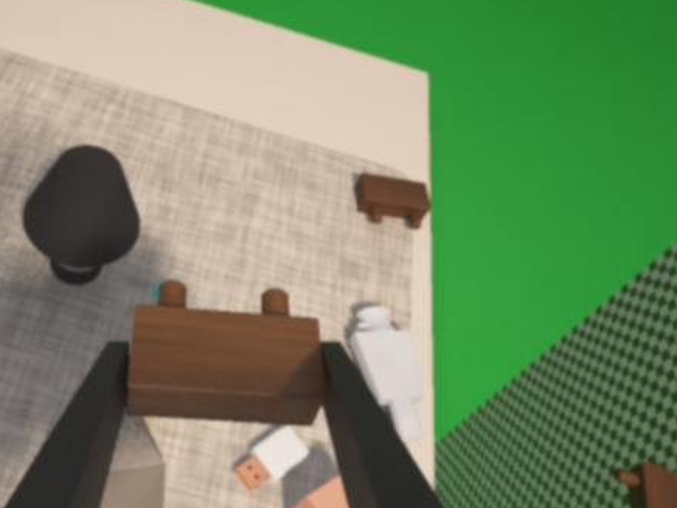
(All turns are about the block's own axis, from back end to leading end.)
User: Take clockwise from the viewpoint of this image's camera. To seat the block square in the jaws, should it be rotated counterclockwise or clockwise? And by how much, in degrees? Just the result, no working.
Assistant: counterclockwise, 8°
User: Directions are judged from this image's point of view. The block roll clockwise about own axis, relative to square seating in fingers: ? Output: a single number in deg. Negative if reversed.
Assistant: +8
